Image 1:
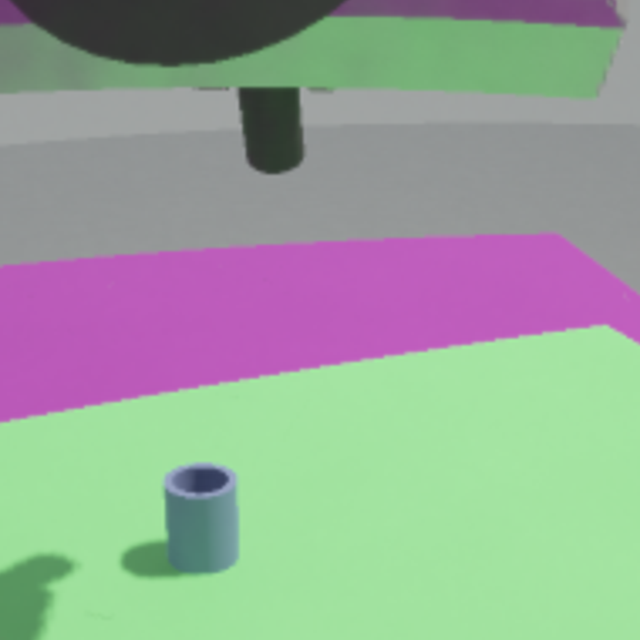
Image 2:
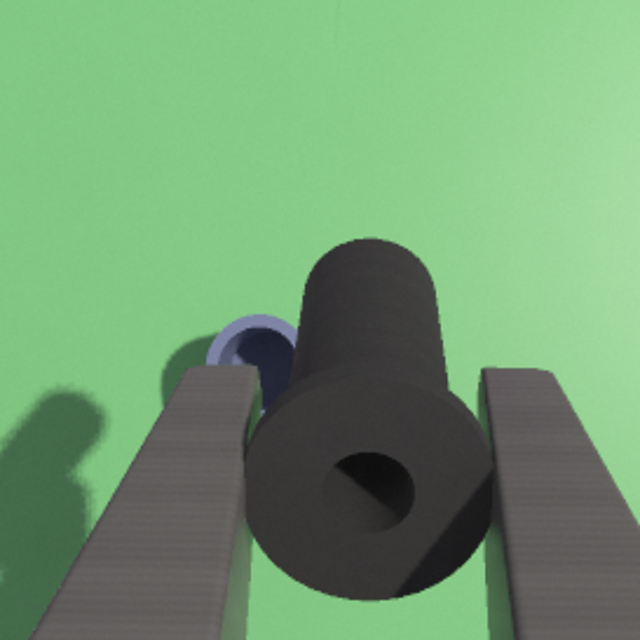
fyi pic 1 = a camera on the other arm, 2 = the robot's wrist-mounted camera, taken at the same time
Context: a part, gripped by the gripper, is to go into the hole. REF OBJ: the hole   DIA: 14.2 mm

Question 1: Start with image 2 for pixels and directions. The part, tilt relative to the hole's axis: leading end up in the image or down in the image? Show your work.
Leading end at (369, 300)
30 mm back along its center line: (368, 492)
If it were straight, that would be at (375, 268)
The difference has a component of 224.5 px down in the image
At about 15.09 px/mm, that's 224.5 / 15.09 = 14.9 mm
Its tail end leans asin(14.9 / 30) = 30° that way, so its leading end points up in the image
Answer: Up

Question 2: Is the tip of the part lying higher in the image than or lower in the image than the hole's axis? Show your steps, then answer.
Leading end at (369, 300), hole at (258, 368)
Gap along the axis ≈ 81.2 mm
Pushed straight in, it lands at (363, 333)
Its miss has a component of 34.3 px up in the image
Scale that way ≈ 5.89 px/mm
Offset = 34.3 / 5.89 = 5.8 mm
Answer: Higher

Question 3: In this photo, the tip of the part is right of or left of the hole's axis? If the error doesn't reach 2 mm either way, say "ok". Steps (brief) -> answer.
Leading end at (369, 300), hole at (258, 368)
Gap along the axis ≈ 81.2 mm
Pushed straight in, it lands at (363, 333)
Its miss has a component of 104.5 px right
Scale that way ≈ 5.71 px/mm
Offset = 104.5 / 5.71 = 18.3 mm
Answer: Right
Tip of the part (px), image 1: (275, 154)
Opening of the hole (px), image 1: (200, 479)
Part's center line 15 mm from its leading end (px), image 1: (269, 104)
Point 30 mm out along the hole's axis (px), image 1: (196, 368)
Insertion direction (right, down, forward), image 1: [0.01, 0.85, 0.53]
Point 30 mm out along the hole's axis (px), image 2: (239, 366)
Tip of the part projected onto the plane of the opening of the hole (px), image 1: (276, 473)
